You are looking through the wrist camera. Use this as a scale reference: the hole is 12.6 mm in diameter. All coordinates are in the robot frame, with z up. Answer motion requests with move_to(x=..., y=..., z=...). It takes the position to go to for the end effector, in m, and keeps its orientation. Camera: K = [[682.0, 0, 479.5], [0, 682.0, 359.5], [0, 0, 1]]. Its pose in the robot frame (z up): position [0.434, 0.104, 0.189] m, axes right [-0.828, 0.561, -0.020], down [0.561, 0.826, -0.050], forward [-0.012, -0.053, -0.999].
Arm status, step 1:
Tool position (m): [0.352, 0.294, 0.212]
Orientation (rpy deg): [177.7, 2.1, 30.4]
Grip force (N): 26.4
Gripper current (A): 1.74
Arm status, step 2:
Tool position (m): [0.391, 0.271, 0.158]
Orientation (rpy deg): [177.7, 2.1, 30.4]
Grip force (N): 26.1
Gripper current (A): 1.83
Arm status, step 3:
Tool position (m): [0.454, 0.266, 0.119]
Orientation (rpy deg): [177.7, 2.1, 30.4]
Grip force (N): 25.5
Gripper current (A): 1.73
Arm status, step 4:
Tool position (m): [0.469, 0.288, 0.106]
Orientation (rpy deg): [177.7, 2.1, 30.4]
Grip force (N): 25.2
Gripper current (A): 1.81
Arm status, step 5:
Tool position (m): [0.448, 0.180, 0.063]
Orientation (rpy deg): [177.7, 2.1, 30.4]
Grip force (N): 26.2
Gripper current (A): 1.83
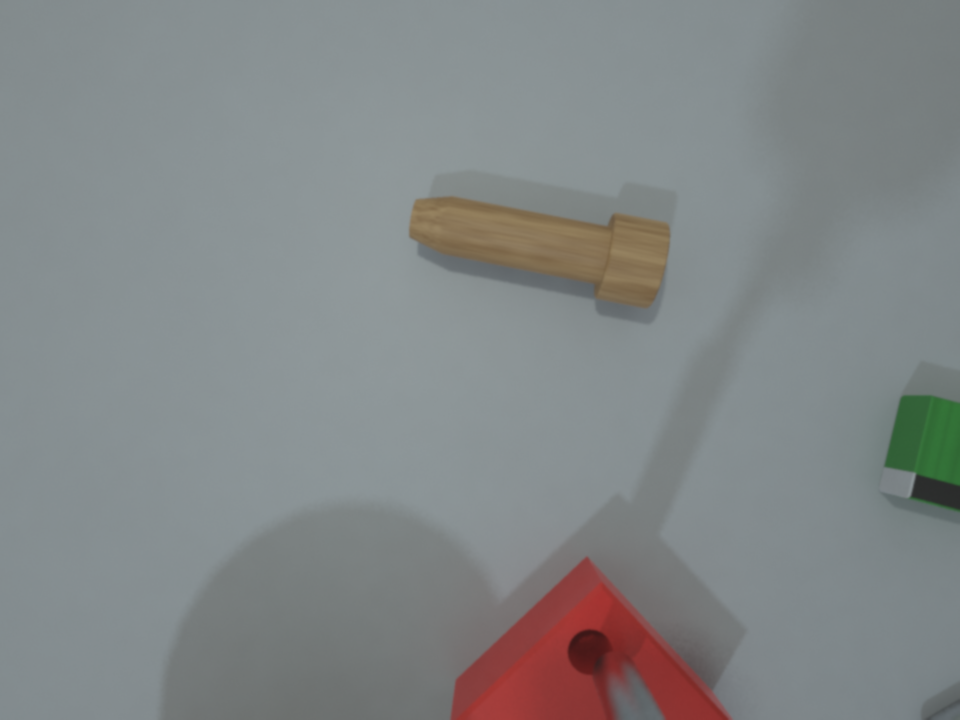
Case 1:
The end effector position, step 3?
[0.454, 0.266, 0.119]
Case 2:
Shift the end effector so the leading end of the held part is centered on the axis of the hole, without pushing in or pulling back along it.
move_to(x=0.451, y=0.175, z=0.063)
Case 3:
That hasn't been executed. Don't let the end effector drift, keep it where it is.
move_to(x=0.448, y=0.180, z=0.063)
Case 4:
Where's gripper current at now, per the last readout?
1.83 A
